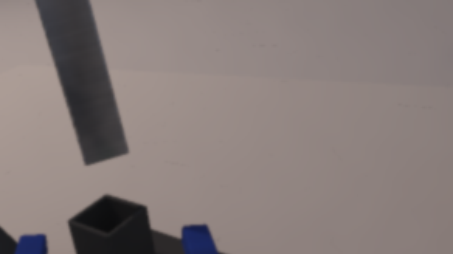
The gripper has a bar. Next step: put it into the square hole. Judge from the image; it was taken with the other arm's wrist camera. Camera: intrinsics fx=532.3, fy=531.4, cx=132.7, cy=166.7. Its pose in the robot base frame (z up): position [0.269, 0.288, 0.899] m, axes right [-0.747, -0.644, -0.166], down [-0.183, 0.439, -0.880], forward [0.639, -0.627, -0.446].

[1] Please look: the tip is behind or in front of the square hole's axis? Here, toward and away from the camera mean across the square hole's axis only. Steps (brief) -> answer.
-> Tip at (104, 151), square hole at (107, 213)
Gap along the axis ≈ 21.4 mm
Pushed straight in, it lands at (116, 206)
Its miss has a component of 4.9 px away from the viewer
Scale that way ≈ 1.47 px/mm
Offset = 4.9 / 1.47 = 3.3 mm
=> Behind

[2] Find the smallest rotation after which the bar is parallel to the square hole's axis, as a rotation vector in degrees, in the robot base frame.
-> [1, -4, 0]

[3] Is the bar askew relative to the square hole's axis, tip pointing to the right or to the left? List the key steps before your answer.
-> Tip at (104, 151)
30 mm back along its center line: (79, 64)
If it were straight, that would be at (85, 64)
The difference has a component of 5.9 px to the left
At about 3.26 px/mm, that's 5.9 / 3.26 = 1.8 mm
Its rear end leans asin(1.8 / 30) = 3° that way, so its tip points to the right
=> Right

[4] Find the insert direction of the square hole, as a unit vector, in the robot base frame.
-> [0.00, 0.00, -1.00]

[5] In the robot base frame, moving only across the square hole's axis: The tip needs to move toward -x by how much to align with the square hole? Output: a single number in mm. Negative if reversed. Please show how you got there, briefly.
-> Move to the right ≈ -3.5 mm, along [-0.65, -0.76, 0.00]
Move away from the viewer ≈ -3.3 mm, along [0.76, -0.65, 0.00]
x: -3.5 × -0.65 + -3.3 × 0.76 = -0.2 mm
=> 0.2

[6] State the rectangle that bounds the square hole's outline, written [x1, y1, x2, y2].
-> [72, 196, 141, 232]

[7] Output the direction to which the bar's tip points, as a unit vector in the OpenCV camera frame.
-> [0.23, 0.89, 0.40]

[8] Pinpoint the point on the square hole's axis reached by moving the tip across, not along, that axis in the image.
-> (94, 158)

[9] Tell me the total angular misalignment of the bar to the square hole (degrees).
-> 5
